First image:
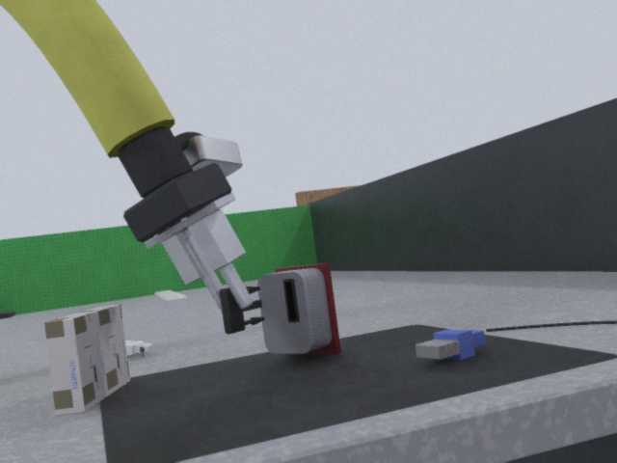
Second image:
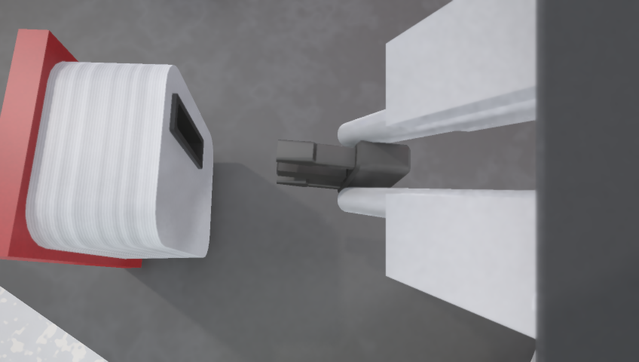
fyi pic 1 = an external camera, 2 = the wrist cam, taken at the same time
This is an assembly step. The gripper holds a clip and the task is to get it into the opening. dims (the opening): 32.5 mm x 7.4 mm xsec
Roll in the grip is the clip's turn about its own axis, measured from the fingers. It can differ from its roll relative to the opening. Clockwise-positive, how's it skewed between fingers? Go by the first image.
+14°
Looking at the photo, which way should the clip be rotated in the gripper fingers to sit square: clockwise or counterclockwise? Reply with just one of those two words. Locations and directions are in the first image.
counterclockwise
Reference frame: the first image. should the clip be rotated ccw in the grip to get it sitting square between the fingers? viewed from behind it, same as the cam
yes
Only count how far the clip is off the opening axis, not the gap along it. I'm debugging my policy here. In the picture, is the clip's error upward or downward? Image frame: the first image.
Upward
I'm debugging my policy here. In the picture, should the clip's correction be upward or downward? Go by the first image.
Downward
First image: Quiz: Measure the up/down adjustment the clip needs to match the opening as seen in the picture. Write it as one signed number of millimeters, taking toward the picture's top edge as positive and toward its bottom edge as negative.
-3.7 mm
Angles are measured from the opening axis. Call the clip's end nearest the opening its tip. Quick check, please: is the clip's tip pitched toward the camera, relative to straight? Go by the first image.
Yes
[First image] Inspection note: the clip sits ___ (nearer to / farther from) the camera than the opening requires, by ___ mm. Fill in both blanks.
Farther from, 9.6 mm
